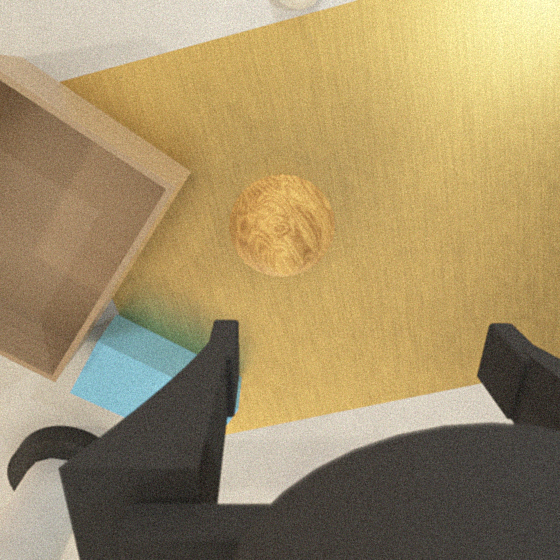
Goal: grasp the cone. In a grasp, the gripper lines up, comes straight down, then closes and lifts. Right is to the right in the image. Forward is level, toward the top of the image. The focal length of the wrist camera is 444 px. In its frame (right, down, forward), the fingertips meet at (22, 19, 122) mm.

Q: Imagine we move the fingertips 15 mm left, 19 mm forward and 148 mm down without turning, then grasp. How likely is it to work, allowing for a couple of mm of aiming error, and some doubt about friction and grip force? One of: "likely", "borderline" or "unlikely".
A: unlikely
